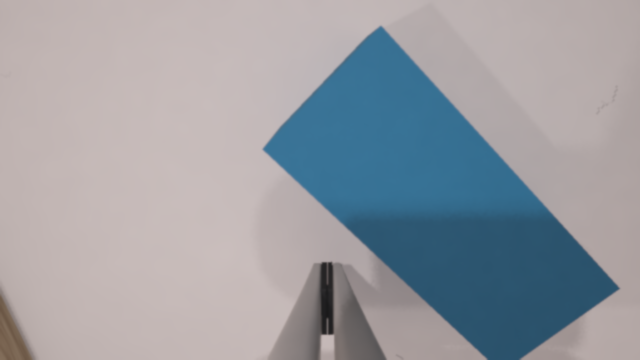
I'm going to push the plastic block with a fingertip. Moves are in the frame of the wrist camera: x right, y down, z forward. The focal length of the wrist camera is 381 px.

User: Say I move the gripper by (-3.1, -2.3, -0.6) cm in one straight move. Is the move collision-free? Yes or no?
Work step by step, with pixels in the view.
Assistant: Path of the gripper's tip: (327, 282) to (239, 221)
Height above the table: 1.1 cm to 1.1 cm
Nothing is in the way.
Answer: Yes

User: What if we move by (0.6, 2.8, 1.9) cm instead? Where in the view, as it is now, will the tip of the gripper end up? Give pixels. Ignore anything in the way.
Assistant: (340, 337)

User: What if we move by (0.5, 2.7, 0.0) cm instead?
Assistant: (341, 355)
